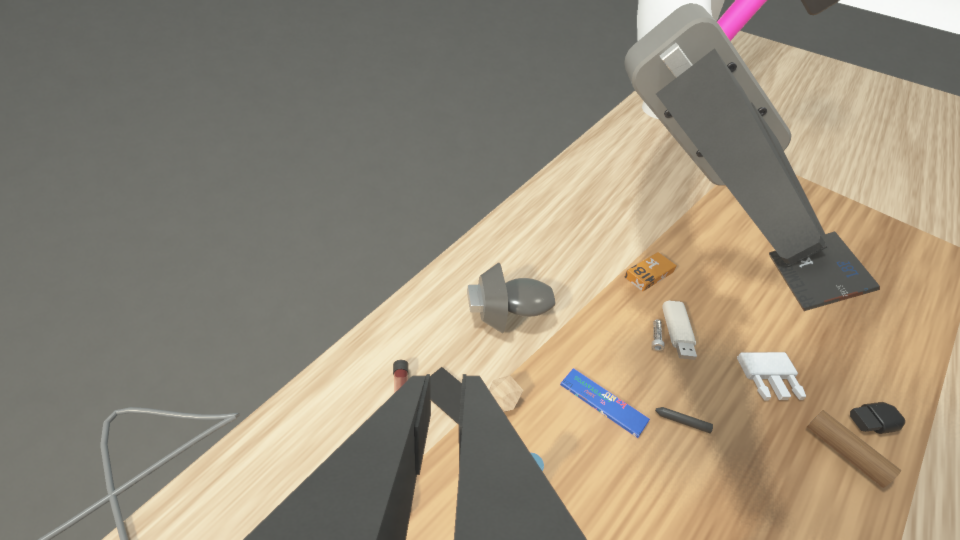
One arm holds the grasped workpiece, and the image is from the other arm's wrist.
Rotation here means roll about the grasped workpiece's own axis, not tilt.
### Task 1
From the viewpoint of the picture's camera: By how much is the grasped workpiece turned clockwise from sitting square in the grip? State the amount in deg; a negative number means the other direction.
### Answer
+17.8

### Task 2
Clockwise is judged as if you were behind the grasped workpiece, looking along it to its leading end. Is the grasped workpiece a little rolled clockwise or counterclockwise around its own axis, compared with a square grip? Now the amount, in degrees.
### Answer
17.8° counterclockwise

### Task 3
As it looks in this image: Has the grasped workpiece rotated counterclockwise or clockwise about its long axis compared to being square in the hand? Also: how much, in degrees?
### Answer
17.8° clockwise
